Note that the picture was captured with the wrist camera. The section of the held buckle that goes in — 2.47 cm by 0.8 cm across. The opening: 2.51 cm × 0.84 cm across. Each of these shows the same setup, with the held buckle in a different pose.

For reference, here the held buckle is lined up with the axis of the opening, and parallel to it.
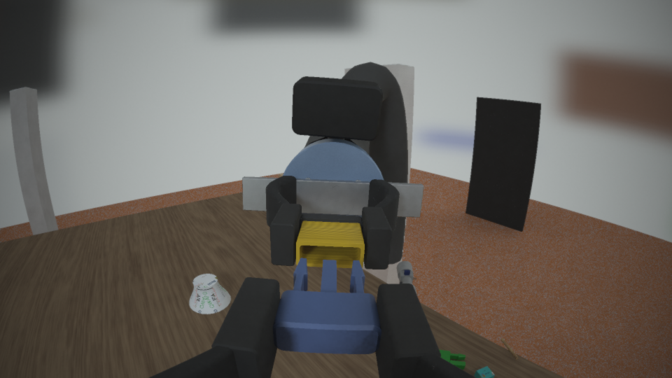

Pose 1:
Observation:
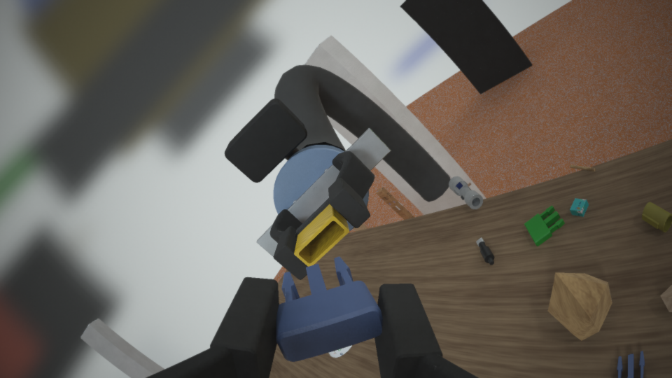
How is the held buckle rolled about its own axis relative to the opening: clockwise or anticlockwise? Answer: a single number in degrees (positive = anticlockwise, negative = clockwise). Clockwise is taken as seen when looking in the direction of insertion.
-30
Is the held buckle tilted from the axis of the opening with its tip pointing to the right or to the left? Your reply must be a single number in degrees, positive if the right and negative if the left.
-7
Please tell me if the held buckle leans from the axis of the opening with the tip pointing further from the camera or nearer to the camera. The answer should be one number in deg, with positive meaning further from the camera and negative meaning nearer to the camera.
4
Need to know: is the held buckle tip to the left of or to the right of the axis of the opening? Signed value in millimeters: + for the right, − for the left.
-2.5
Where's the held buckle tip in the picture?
[314, 273]
